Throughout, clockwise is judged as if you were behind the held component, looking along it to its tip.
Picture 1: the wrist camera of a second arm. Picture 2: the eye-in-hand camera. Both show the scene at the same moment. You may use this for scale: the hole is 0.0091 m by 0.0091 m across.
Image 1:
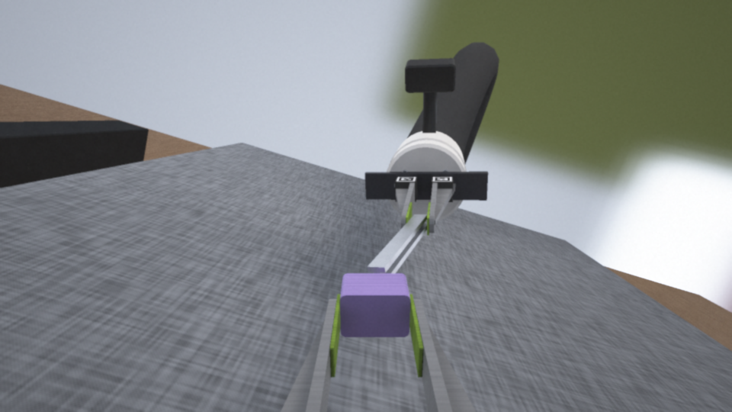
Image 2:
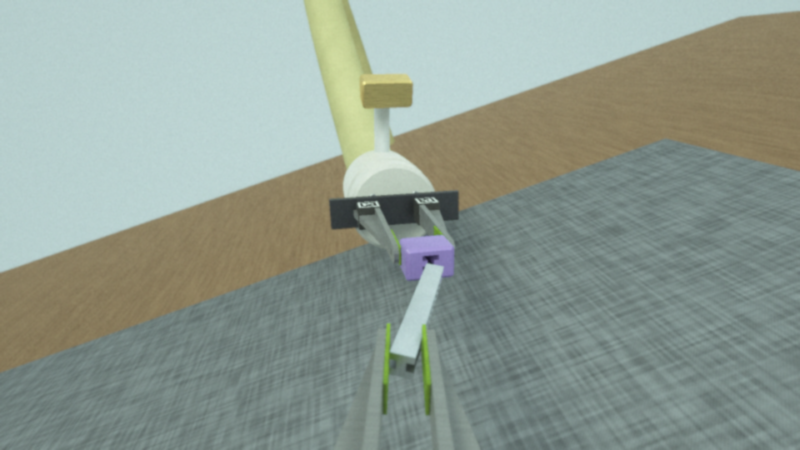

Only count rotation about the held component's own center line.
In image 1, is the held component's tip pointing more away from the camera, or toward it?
Toward

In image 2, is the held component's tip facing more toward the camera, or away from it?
Away
